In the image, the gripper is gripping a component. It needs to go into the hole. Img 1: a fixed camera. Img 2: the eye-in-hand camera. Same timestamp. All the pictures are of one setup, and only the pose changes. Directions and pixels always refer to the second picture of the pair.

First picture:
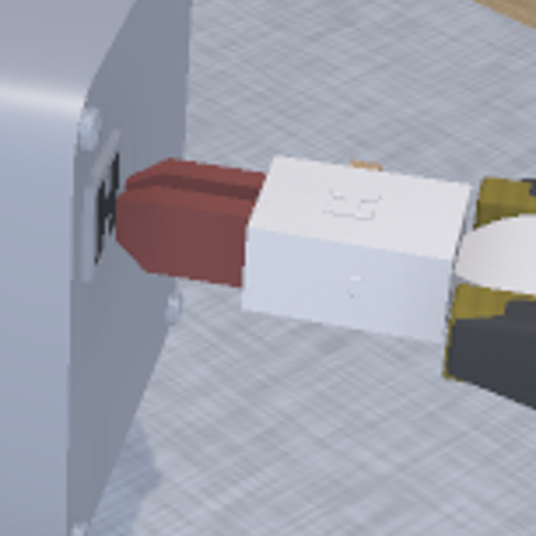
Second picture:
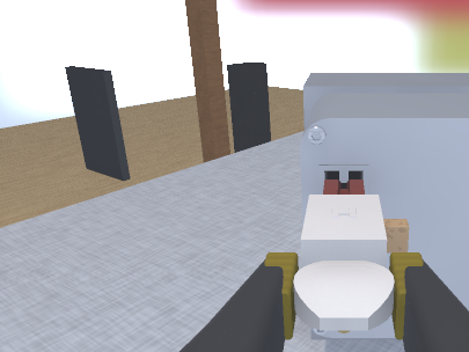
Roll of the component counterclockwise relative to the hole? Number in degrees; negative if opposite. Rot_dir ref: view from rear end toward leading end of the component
0
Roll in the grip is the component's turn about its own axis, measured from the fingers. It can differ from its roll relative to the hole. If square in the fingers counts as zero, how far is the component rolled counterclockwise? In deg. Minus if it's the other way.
0
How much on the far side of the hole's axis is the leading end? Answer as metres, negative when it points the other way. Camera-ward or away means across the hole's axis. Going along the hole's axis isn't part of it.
0.0000
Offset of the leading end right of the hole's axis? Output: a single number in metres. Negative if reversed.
0.0000
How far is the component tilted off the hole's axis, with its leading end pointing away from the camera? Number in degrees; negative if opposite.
0
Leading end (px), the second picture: (343, 191)
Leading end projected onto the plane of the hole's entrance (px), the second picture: (343, 189)
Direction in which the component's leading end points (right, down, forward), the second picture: [0.00, -0.36, 0.93]

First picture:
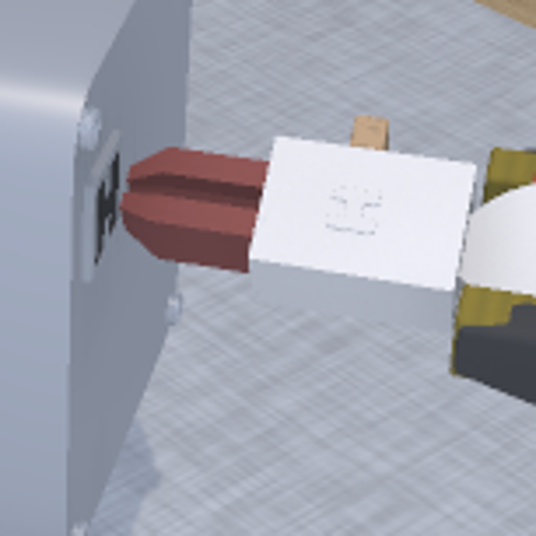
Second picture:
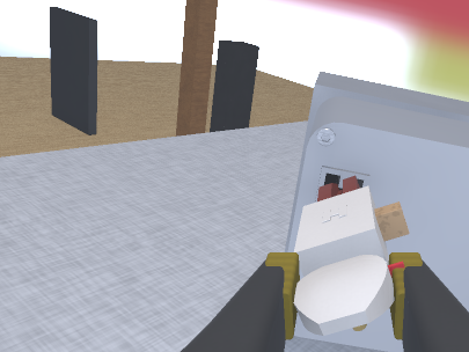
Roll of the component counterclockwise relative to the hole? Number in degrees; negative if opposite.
+30
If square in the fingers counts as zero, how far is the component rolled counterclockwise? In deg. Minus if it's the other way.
+19
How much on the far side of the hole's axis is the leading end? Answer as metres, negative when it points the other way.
-0.0018
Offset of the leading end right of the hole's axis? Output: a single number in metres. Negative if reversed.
+0.0007
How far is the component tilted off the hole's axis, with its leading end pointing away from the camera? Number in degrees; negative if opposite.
0
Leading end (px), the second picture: (343, 192)
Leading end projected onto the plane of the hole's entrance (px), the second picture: (343, 189)
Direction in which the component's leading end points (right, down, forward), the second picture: [0.00, -0.35, 0.94]

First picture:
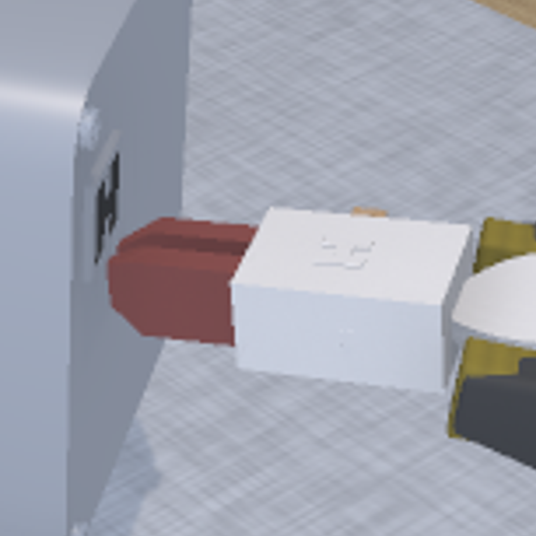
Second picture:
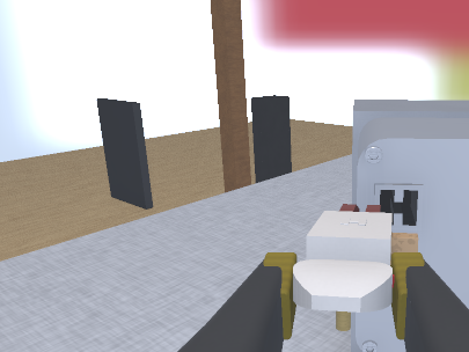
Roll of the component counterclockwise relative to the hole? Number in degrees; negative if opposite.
0
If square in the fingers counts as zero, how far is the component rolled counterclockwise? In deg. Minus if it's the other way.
-1
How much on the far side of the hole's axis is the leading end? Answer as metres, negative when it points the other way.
+0.0011
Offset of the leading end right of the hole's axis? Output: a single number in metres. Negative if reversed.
-0.0124
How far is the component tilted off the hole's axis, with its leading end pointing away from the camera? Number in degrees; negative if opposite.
+8
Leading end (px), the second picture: (362, 219)
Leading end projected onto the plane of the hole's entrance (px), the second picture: (362, 214)
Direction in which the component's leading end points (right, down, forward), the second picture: [0.11, -0.16, 0.98]

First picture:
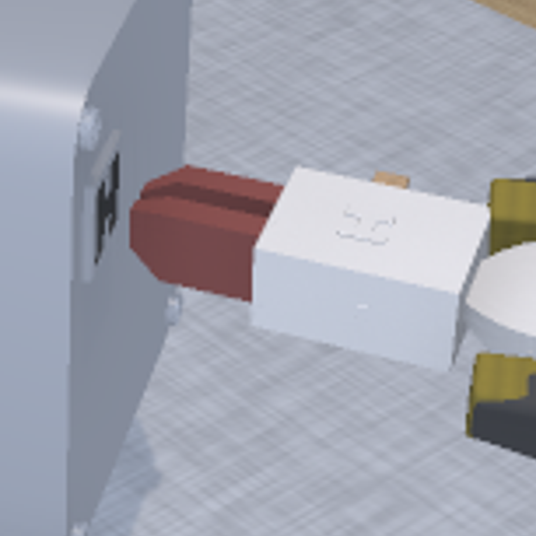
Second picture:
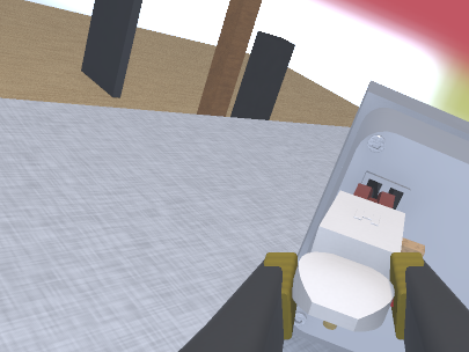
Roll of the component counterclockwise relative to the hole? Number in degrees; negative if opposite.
+5
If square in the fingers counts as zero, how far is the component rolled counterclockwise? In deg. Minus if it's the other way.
-17
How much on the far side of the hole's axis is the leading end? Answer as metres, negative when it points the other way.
-0.0022
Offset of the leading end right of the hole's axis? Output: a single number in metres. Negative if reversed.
-0.0021
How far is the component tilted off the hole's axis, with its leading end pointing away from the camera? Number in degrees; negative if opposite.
+2
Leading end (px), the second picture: (372, 201)
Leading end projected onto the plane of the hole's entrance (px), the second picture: (373, 195)
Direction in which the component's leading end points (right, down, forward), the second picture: [0.17, -0.29, 0.94]

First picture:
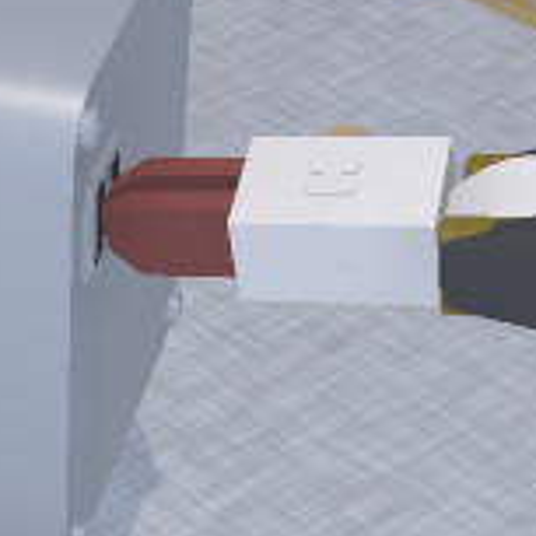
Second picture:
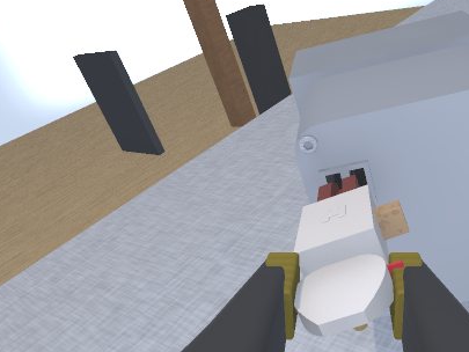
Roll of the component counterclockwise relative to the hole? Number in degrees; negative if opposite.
+7
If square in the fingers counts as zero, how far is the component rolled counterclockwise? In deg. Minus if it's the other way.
+20
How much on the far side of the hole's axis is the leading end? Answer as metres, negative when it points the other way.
+0.0006
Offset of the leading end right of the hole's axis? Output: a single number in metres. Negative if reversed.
-0.0017
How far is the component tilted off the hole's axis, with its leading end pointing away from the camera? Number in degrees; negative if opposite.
+9
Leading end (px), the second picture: (343, 191)
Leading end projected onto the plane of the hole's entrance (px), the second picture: (343, 190)
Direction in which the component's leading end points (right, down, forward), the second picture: [0.00, -0.36, 0.93]
